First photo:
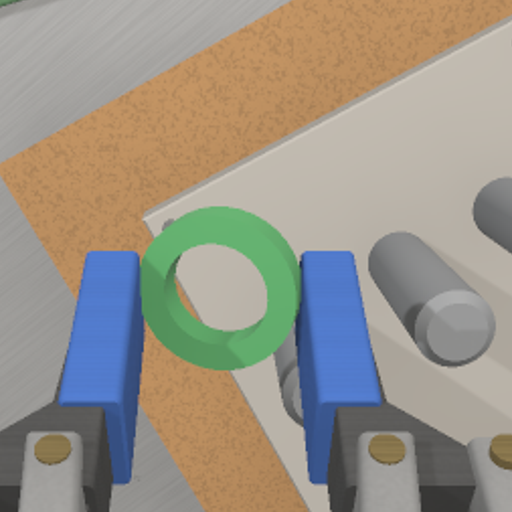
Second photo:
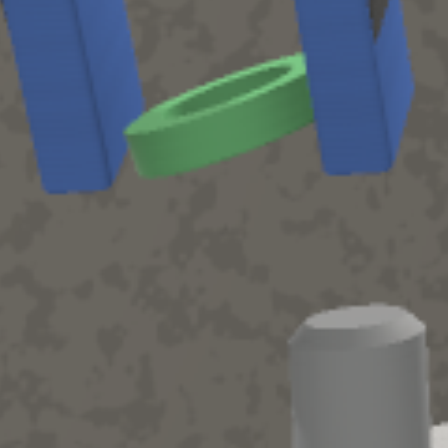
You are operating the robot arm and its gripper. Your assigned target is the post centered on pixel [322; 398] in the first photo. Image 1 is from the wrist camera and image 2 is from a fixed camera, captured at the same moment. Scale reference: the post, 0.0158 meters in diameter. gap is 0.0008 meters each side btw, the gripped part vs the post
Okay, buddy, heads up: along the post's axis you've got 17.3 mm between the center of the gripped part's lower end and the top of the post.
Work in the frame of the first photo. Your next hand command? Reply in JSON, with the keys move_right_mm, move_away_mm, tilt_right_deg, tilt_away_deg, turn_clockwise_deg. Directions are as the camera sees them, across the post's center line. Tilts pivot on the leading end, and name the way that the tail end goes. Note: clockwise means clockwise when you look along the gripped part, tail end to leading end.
{"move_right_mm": 13.2, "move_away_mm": 31.8, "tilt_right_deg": 16, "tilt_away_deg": -1, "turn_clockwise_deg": 0}
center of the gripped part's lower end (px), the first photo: (224, 283)
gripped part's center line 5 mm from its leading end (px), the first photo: (216, 293)
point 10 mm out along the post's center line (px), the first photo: (329, 419)
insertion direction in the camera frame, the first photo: [-0.01, -0.29, 0.96]
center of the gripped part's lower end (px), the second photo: (242, 136)
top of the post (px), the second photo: (356, 316)
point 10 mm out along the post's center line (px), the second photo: (351, 230)
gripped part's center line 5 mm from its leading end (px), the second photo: (229, 99)
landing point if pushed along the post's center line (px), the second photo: (249, 273)
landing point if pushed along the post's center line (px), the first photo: (223, 258)
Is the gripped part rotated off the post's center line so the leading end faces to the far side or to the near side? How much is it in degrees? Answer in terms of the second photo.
1° to the far side
